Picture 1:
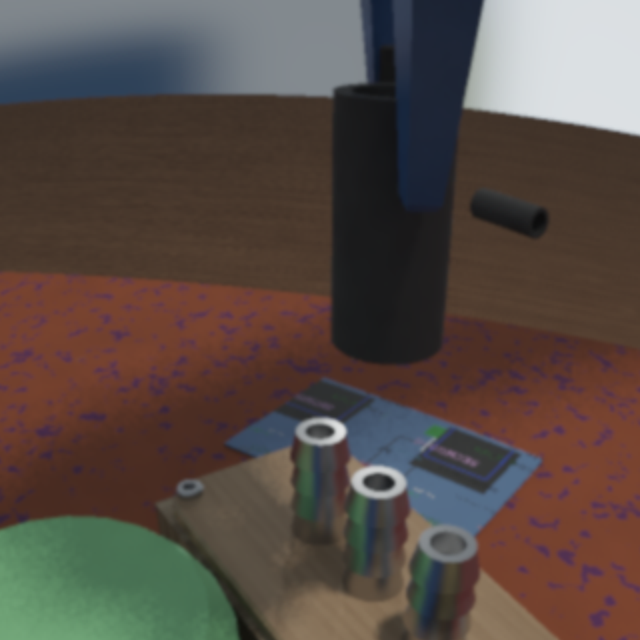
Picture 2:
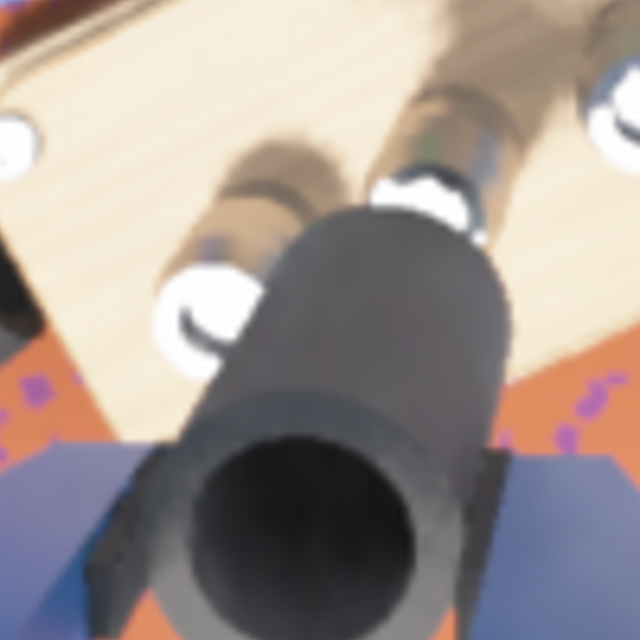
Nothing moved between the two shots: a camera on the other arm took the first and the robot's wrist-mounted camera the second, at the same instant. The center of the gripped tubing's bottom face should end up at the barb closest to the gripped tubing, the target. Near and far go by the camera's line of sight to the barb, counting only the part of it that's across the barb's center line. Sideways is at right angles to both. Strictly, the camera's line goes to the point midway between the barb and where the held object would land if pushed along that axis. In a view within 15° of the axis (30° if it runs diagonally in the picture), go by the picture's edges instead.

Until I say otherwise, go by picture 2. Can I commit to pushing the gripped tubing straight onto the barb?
Yes. It's lined up and straight, so push it straight on.
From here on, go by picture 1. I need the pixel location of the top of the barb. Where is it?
(379, 482)
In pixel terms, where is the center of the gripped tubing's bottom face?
(386, 340)
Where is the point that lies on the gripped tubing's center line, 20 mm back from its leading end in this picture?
(391, 229)
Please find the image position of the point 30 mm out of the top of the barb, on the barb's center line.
(386, 339)
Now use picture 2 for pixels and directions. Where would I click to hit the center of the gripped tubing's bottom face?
(387, 324)
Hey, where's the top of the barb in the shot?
(427, 220)
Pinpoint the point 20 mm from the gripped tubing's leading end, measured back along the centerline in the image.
(352, 414)
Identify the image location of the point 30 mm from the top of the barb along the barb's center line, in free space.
(386, 325)
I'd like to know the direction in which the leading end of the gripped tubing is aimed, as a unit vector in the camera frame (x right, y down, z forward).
[0.07, -0.21, 0.98]
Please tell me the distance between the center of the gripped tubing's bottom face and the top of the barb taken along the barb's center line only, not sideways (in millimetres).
29.7
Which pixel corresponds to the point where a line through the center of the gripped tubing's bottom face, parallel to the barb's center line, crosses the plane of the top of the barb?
(427, 220)
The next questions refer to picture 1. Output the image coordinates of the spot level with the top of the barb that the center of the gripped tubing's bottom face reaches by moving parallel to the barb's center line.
(379, 482)
